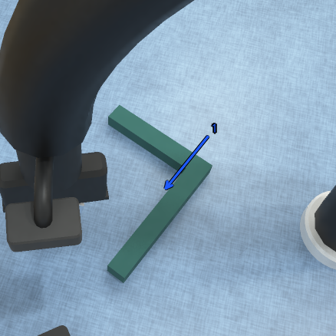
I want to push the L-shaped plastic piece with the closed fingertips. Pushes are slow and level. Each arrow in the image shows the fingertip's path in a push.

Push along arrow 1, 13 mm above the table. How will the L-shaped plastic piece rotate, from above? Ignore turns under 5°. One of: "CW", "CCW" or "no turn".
CW
